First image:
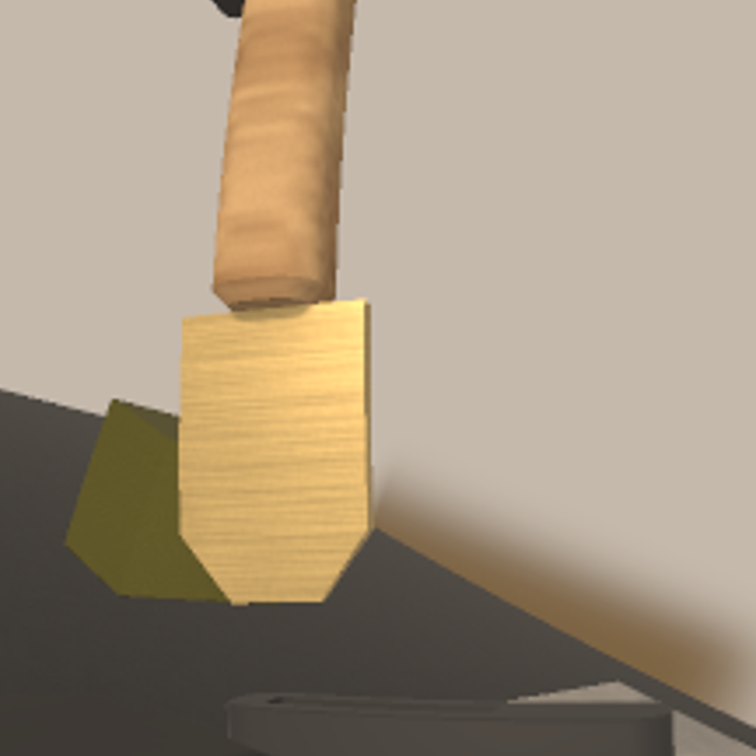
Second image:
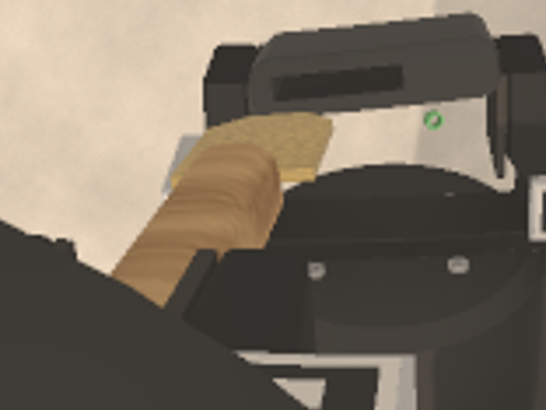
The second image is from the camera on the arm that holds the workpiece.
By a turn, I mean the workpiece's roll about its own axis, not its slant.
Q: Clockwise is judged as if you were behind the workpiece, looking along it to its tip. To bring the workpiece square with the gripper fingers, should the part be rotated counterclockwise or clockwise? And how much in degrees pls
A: clockwise, 6°

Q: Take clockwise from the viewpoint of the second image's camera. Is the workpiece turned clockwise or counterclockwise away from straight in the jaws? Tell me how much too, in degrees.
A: counterclockwise, 6°

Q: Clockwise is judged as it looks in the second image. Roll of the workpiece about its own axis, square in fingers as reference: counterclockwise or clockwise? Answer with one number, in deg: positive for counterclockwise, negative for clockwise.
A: +6
